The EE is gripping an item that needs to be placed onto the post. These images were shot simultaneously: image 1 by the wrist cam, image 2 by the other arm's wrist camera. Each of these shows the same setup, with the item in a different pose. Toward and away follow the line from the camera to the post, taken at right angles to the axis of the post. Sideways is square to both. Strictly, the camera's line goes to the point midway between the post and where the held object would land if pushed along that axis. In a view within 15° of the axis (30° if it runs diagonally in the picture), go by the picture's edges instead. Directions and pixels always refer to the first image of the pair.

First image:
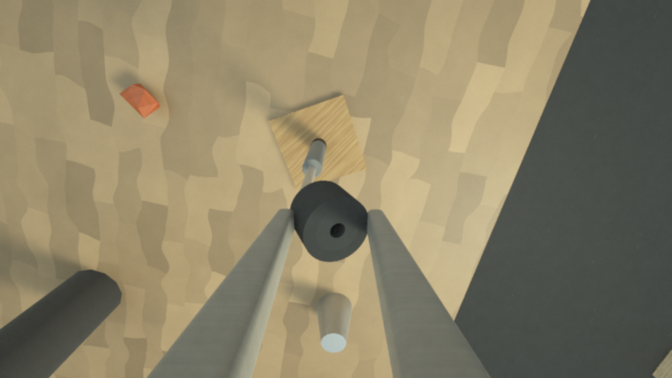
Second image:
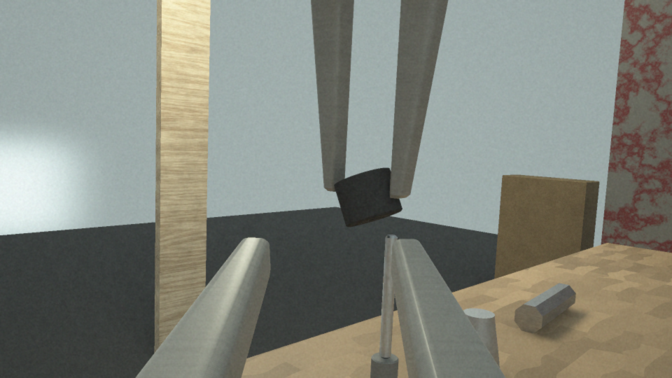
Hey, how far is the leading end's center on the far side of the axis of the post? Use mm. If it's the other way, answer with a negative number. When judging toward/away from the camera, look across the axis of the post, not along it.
-2.9

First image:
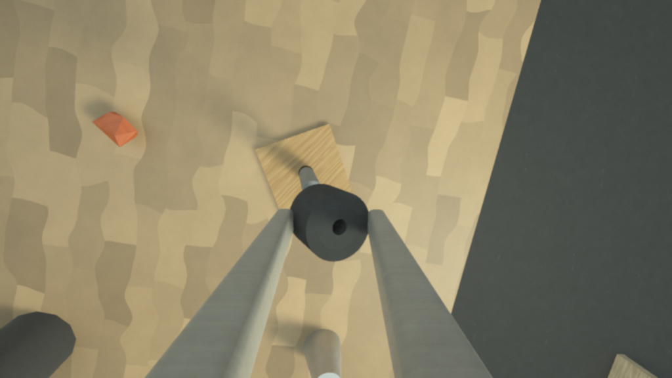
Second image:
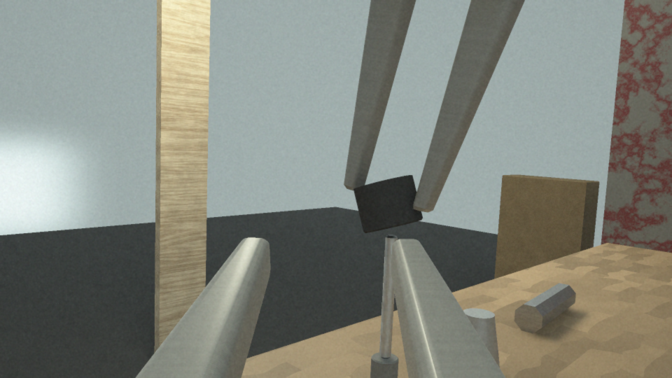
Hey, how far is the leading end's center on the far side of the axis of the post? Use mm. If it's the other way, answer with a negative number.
-3.5

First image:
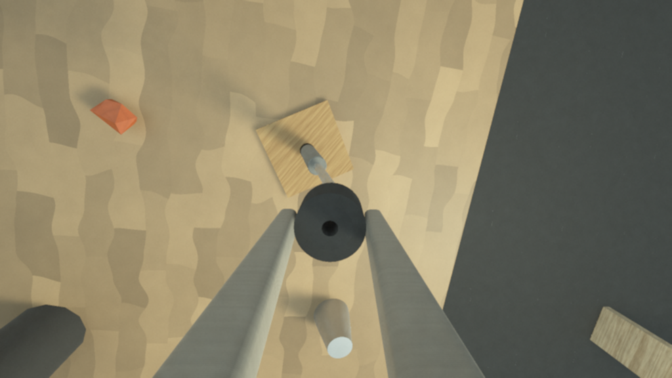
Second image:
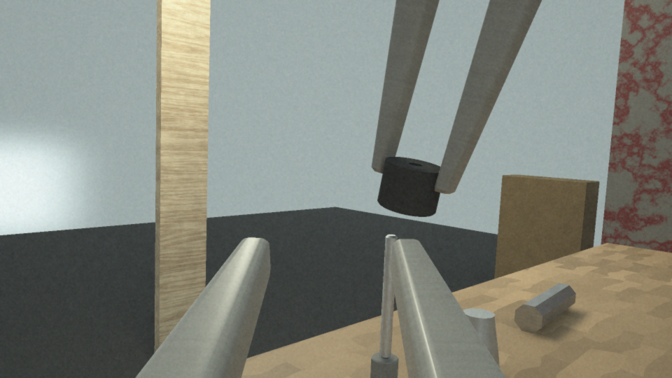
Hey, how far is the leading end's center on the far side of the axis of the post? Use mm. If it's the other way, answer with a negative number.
4.7
